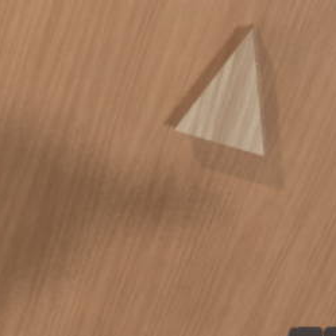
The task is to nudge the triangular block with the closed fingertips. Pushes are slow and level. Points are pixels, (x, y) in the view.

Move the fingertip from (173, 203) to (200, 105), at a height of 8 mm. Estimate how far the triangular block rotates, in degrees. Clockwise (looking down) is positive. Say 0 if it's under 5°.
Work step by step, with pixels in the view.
In the view, it goes mostly up.
The center of mass is at (232, 101).
The push's line passes left of the center of mass.
Pushing up, left of the center of mass, turns it clockwise.
Answer: 33
